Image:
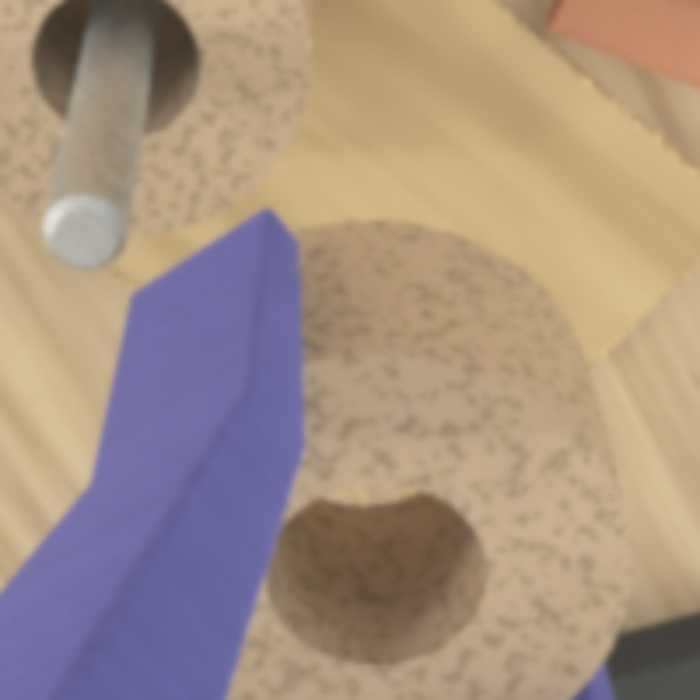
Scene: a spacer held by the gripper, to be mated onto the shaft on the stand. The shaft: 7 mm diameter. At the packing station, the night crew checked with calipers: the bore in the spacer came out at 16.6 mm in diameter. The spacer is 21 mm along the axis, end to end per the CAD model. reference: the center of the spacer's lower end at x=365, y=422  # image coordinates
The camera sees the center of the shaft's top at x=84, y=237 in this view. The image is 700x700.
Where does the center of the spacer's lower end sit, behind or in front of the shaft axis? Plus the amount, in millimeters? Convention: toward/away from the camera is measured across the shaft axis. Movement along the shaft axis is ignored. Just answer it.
Behind, 14.5 mm

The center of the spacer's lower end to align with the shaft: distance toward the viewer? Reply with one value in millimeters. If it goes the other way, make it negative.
14.5

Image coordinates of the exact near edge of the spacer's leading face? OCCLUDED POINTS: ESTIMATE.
x=381, y=218

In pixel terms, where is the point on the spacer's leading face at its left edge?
x=137, y=412

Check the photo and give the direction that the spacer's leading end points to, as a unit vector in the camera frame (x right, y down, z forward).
[0.01, -0.45, 0.89]

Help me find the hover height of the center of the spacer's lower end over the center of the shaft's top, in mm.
3.4 mm

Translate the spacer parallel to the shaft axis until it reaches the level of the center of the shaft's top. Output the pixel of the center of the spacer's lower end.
x=364, y=401
